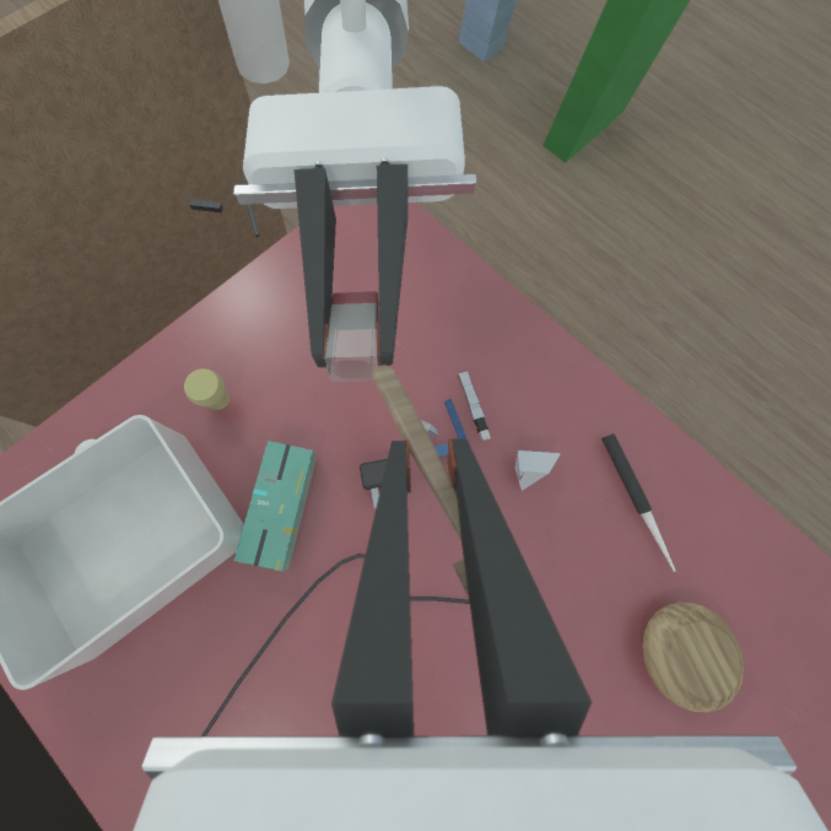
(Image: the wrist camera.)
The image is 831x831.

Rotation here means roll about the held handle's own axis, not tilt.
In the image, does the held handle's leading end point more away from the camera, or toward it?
Away
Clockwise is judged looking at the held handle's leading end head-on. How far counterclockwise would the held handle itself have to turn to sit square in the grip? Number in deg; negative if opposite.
-9.2
